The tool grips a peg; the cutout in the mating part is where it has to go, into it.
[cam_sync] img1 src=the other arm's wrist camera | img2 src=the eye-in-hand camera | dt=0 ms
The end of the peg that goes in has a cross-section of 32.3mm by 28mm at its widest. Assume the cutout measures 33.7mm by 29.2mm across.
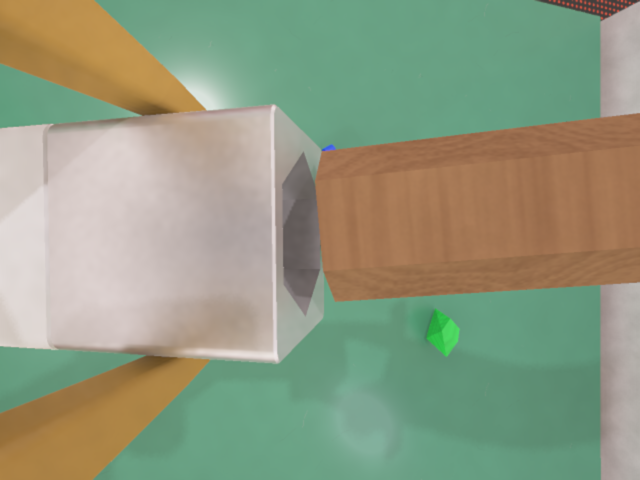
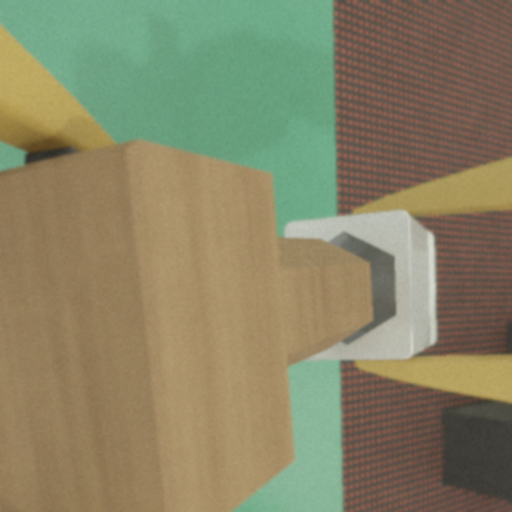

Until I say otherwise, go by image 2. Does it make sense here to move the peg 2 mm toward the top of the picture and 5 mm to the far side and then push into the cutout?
No. That move goes the wrong way. Tilt the peg's back end 5 deg toward the top of the picture and 4 deg to the near side, pivoting on its tip. Move the peg 2 mm toward the top of the picture and 5 mm to the near side. Then push it straight in.
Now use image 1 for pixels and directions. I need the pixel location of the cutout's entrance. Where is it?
(304, 234)
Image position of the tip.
(328, 226)
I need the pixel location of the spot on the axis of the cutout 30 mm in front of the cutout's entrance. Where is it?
(460, 232)
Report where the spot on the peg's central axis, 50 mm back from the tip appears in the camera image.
(581, 203)
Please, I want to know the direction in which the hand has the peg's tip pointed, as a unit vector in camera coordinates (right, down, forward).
[-0.99, 0.09, 0.15]
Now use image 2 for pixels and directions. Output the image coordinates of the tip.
(324, 294)
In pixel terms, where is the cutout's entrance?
(345, 288)
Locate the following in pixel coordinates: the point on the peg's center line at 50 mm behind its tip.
(244, 310)
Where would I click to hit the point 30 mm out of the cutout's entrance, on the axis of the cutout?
(315, 286)
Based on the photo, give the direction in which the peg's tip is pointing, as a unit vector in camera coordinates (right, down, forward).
[0.45, -0.16, 0.88]
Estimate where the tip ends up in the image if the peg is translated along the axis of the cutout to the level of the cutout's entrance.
(328, 294)
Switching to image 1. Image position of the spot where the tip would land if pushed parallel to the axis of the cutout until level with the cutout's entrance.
(310, 226)
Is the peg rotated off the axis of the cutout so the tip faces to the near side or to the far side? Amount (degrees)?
near side, 4 deg
